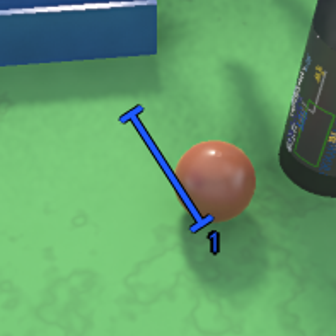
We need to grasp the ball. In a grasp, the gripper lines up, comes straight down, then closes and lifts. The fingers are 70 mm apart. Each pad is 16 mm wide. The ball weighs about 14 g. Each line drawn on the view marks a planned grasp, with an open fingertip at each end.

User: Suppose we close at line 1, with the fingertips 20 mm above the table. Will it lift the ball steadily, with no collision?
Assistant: No.
